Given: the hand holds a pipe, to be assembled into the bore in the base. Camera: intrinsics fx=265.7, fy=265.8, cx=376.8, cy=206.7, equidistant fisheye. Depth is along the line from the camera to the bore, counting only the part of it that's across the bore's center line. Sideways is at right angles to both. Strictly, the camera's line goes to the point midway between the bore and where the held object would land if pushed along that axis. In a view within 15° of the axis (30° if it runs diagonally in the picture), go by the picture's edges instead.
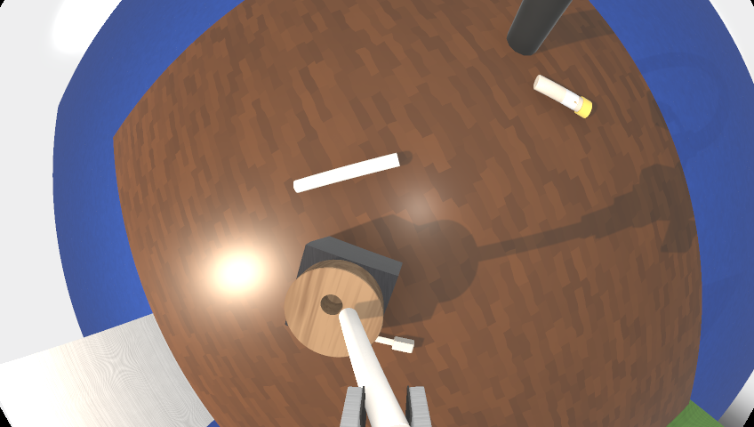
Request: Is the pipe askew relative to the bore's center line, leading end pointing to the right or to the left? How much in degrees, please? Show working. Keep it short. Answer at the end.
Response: Leading end at x=348, y=316
50 mm back along its center line: x=360, y=350
If it were straight, that would be at x=337, y=350
The difference has a component of 21.2 px to the right
At about 1.66 px/mm, that's 21.2 / 1.66 = 12.8 mm
Its tail end leans asin(12.8 / 50) = 15° that way, so its leading end points to the left
Answer: 15 degrees left

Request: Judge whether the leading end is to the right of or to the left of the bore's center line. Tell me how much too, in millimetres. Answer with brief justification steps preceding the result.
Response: Leading end at x=348, y=316, bore at x=331, y=304
Gap along the axis ≈ 6.1 mm
Pushed straight in, it lands at x=349, y=313
Its miss has a component of 19.5 px to the right
Scale that way ≈ 1.26 px/mm
Offset = 19.5 / 1.26 = 15.5 mm
Answer: 15.5 mm right
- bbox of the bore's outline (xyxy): [320, 294, 342, 315]
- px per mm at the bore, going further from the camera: 1.1
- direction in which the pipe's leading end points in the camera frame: [-0.24, -0.04, 0.97]
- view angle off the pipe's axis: 27 degrees
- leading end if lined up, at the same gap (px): x=330, y=307
